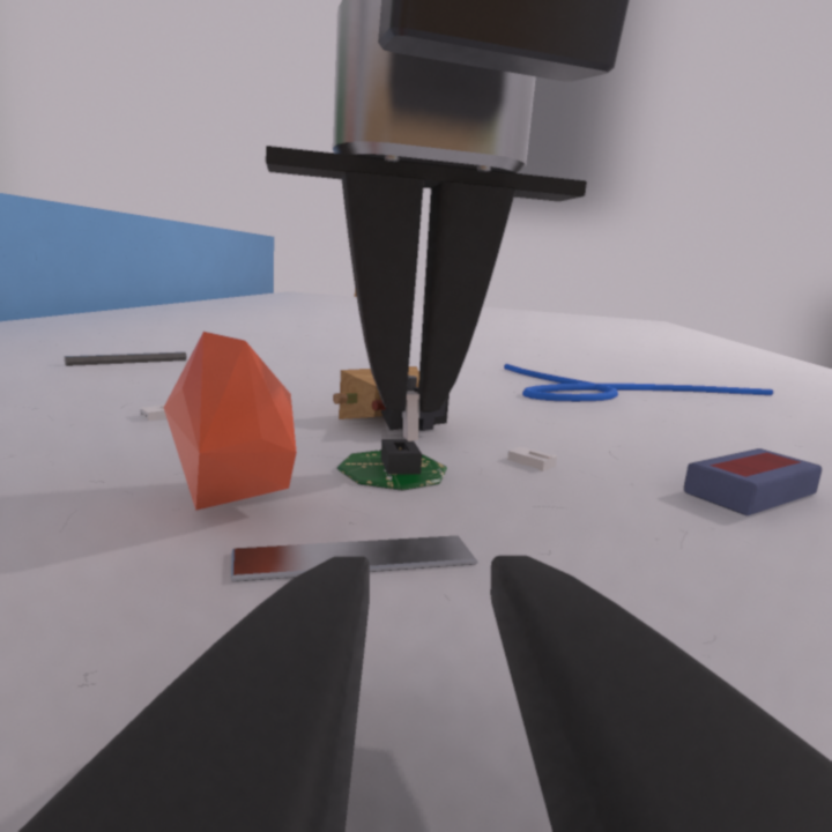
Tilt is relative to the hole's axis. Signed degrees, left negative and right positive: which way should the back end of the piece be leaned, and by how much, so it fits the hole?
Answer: +5°
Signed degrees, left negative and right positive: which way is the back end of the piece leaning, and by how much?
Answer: -5°
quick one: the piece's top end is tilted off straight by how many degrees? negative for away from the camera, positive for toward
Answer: -5°
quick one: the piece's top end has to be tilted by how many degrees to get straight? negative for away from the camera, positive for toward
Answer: +5°
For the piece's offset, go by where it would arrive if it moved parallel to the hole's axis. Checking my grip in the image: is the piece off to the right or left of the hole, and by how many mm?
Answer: Right, 3.8 mm
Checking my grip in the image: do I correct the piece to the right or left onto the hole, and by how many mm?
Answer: Left, 3.8 mm
